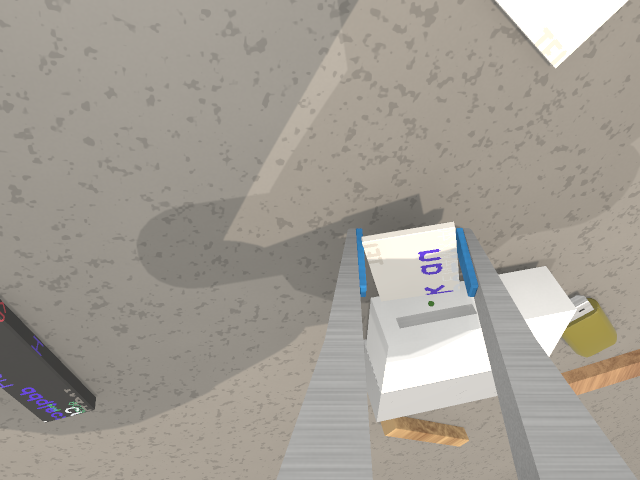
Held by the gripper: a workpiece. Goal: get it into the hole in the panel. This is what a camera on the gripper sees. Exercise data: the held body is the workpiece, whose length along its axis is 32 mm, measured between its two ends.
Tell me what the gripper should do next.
Swing the workpiece's tail end 11 degrees right and 12 degrees away from the camera, pivoting on its leading end. Turn it 13 degrees counterclockwise, as seen from its tail end. Shift the workpiece 6.6 mm right. Then guide it straight in.
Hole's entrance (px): (436, 315)
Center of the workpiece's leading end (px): (419, 293)
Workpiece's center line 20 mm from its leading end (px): (412, 257)
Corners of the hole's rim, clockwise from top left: (395, 318), (471, 303), (477, 313), (399, 328)
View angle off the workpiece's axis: 30 degrees
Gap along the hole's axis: 9.4 mm
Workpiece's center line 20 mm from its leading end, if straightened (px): (428, 248)
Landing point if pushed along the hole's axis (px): (415, 311)
